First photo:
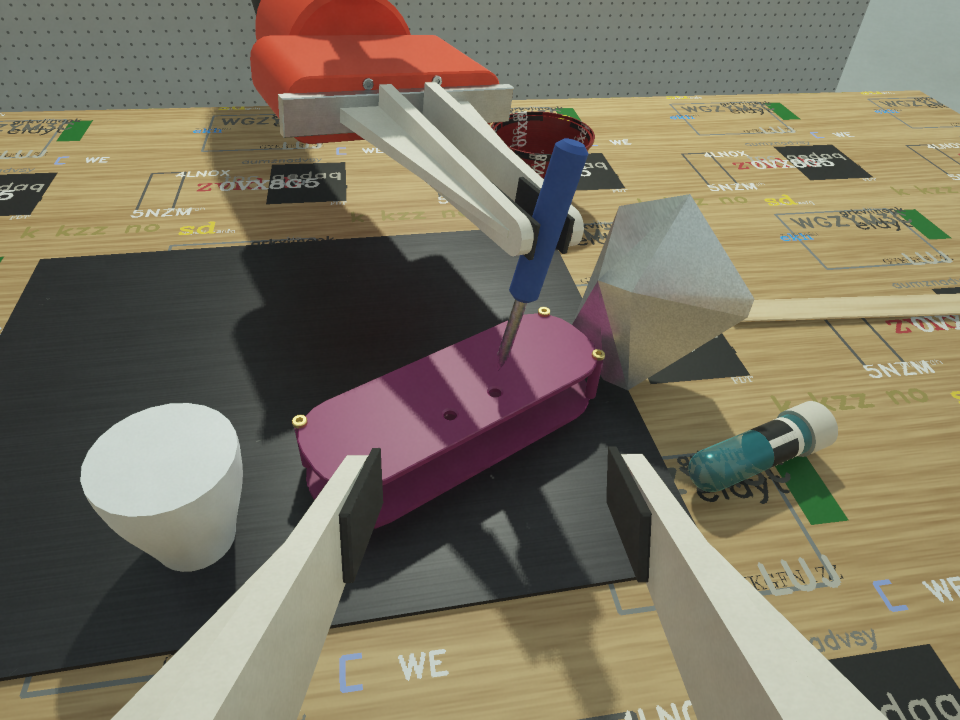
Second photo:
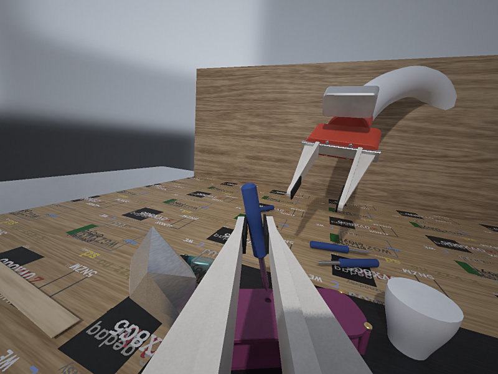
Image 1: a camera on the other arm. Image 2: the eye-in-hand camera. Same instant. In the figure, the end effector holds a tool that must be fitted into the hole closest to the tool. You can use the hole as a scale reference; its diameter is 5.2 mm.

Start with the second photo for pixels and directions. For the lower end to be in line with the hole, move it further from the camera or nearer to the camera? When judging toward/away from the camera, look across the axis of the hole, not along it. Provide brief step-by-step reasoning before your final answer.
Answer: The second photo: lower end at [267, 291], hole at [268, 299]
The first photo: lower end at [498, 370], hole at [495, 391]
Let g be the gap along the axis, d the offset away from the second photo's camera, and s the offset to the right in the second photo
s ≈ -1.6 mm
In the second photo it looks 5.4 mm out along the axis: 0.75 g + 0.66 d = 5.4
In the first photo it looks 8.4 mm out along the axis: 0.71 g - 0.64 d - 0.28 s = 8.4
Solving: g = 9.2 mm, d = -2.2 mm
Answer: Further
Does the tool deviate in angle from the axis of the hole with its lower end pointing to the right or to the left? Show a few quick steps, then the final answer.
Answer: Lower end at [267, 291]
50 mm back along its center line: [257, 237]
If it were straight, that would be at [274, 236]
The difference has a component of 16.2 px to the left
At about 1.3 px/mm, that's 16.2 / 1.3 = 12.5 mm
Its back end leans asin(12.5 / 50) = 14° that way, so its lower end points to the right
Answer: Right
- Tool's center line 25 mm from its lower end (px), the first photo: [515, 317]
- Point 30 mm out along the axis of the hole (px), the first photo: [499, 334]
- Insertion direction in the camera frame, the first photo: [-0.04, 0.74, 0.67]
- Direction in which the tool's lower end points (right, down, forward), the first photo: [-0.25, 0.81, 0.54]
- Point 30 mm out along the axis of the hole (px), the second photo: [272, 268]
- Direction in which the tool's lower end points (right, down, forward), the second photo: [0.17, 0.96, 0.23]
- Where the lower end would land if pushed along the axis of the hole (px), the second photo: [266, 301]
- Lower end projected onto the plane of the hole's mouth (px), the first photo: [496, 387]
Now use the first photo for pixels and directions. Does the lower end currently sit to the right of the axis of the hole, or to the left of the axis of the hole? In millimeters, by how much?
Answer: 0.5 mm right
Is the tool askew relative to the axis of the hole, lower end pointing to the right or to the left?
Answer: Left
